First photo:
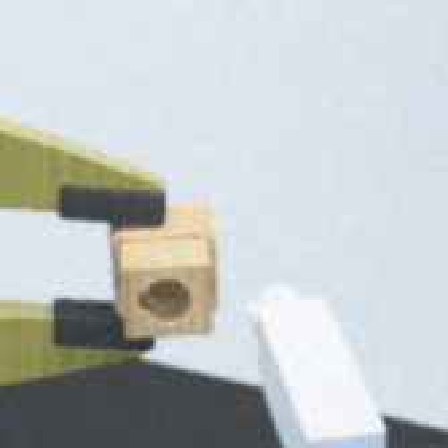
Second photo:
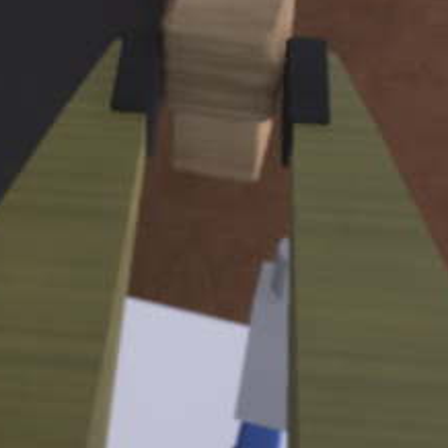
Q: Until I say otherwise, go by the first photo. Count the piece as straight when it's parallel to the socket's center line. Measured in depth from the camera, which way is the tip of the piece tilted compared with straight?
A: Toward the camera
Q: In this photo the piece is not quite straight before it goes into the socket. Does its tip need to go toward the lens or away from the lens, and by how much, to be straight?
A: Away from the lens, 4°
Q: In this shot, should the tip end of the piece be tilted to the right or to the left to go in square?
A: It should be tilted to the right.
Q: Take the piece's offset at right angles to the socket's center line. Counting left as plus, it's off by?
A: -15 mm
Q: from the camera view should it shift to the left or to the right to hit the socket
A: to the left
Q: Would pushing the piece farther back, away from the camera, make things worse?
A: No
